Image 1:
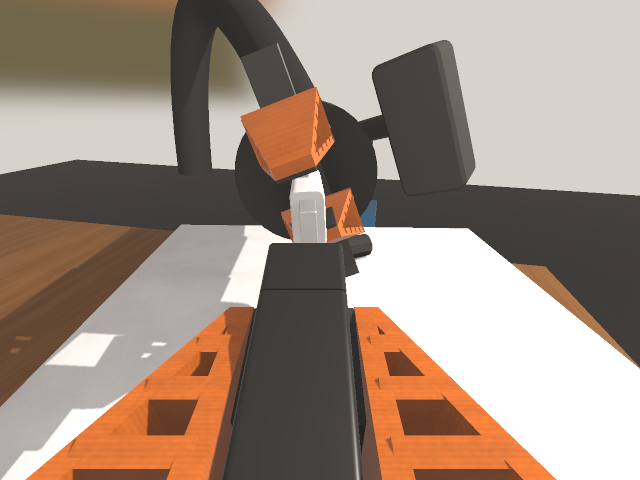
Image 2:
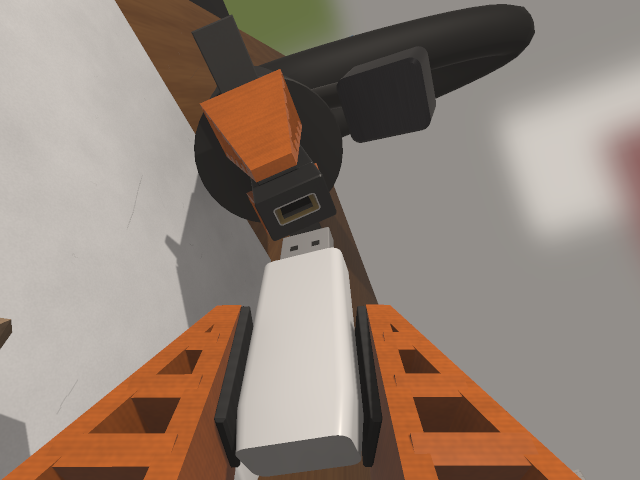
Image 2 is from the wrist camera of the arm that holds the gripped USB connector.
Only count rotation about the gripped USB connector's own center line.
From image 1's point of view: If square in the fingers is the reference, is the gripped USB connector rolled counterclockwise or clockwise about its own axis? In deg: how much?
clockwise, 17 degrees
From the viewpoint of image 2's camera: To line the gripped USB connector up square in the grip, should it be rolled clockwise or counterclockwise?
clockwise
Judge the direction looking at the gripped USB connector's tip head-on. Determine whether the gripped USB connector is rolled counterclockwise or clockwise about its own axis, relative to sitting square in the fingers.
clockwise
